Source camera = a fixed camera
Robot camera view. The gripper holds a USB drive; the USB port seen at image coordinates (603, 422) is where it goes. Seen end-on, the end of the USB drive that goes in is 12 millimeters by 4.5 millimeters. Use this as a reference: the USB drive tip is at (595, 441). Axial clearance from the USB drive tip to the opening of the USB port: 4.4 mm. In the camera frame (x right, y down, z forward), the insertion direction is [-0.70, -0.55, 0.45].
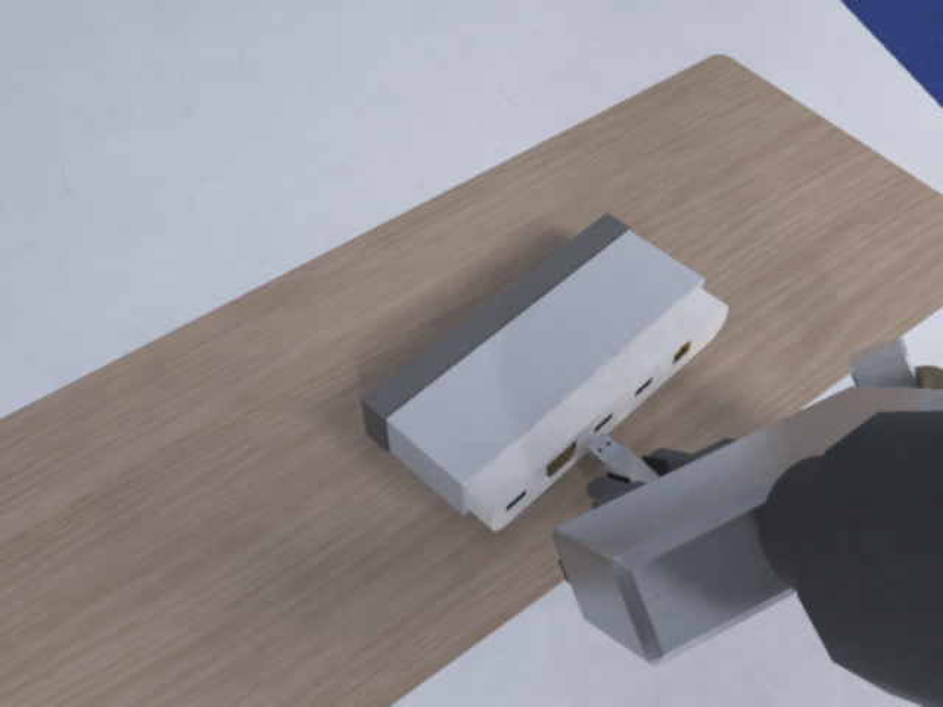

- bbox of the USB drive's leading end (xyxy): [585, 431, 604, 451]
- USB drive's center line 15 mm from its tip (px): (618, 462)
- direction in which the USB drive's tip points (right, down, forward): [-0.65, -0.59, 0.49]
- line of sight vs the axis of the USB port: 71 deg
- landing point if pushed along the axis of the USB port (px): (587, 436)
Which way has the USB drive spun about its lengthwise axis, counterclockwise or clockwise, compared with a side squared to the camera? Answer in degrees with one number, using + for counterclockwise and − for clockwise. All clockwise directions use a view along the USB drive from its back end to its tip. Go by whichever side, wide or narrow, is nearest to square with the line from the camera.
-26
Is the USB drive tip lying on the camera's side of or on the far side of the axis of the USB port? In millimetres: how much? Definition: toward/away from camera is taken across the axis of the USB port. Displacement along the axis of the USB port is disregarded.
6.1 mm to the camera's side
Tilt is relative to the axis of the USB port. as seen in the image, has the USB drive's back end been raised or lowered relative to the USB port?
it's been lowered.
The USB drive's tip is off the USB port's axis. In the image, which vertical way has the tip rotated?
Up
